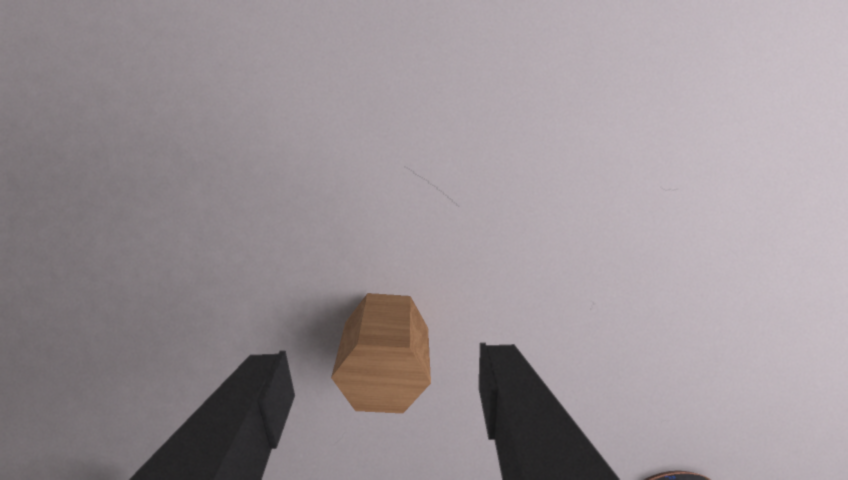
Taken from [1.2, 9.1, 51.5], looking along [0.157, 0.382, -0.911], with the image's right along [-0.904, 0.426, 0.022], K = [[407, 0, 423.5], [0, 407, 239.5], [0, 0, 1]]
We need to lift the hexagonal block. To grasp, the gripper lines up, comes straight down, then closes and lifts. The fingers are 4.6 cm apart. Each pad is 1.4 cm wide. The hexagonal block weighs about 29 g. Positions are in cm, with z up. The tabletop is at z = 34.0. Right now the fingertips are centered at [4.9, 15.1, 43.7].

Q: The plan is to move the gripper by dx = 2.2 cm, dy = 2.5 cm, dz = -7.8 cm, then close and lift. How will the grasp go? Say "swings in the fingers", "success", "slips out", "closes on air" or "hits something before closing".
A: slips out
